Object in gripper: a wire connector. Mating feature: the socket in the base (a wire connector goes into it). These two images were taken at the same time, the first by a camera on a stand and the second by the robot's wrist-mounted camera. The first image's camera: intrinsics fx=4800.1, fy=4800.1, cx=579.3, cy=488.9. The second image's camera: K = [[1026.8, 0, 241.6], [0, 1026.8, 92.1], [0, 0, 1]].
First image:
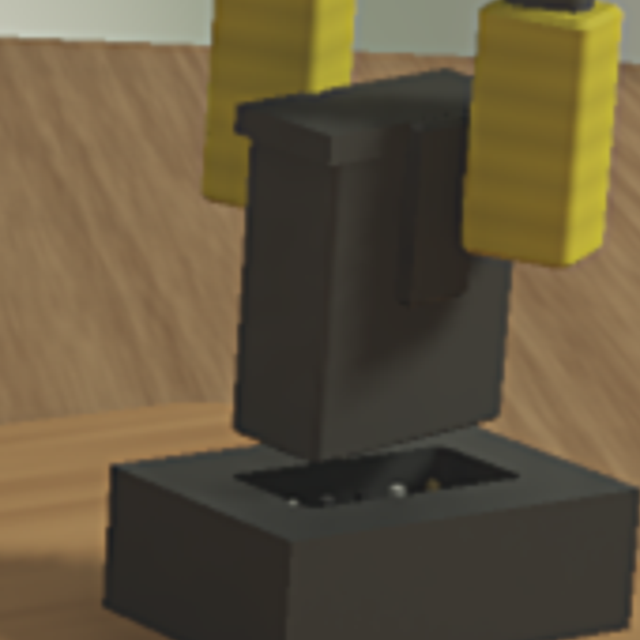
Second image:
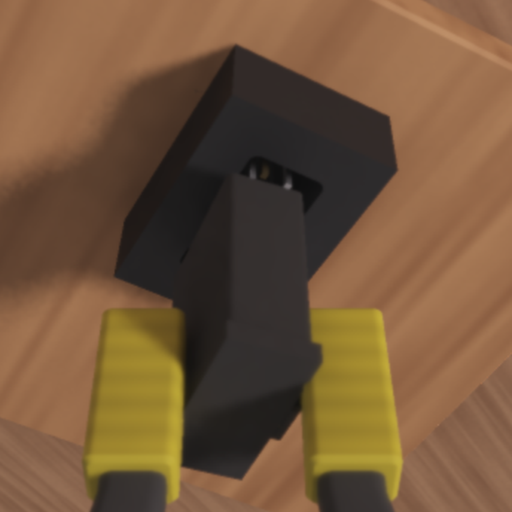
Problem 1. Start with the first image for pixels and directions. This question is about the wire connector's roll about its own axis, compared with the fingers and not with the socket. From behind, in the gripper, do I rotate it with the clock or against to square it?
against
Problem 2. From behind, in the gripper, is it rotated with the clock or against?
with
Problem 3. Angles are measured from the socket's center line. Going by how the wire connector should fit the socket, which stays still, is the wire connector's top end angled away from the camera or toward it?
The top end is angled 3.5 degrees toward the camera.
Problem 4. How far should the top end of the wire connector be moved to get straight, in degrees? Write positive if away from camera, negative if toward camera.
+3.5°
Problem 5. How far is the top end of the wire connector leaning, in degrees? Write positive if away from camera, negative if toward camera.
-3.5°
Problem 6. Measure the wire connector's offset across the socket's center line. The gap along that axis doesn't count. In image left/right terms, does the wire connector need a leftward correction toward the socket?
No
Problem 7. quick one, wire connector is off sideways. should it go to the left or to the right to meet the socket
to the right
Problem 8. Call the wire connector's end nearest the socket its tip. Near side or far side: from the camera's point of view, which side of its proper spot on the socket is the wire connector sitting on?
Far side
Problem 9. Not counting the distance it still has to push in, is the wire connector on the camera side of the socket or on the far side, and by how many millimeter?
On the far side, 1 mm.
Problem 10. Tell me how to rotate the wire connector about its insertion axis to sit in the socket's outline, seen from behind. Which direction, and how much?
Clockwise, 6.8 degrees
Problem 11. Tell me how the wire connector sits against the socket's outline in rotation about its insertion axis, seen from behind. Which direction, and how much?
Counterclockwise, 6.8 degrees
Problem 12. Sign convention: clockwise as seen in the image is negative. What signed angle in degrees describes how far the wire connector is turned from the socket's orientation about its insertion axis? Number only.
6.8
